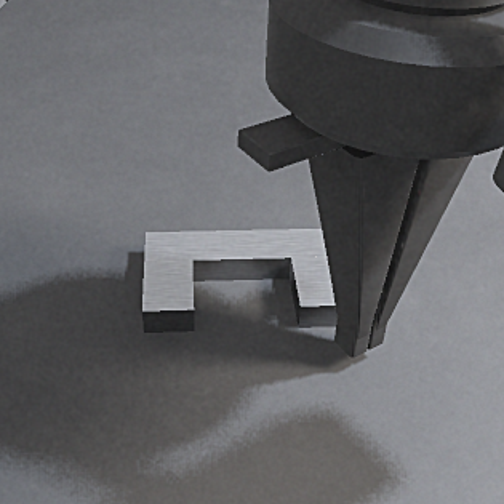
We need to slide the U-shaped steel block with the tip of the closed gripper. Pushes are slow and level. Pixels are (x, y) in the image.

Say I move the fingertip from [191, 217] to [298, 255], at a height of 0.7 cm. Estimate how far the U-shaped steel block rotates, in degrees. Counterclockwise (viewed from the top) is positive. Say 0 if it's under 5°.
-17
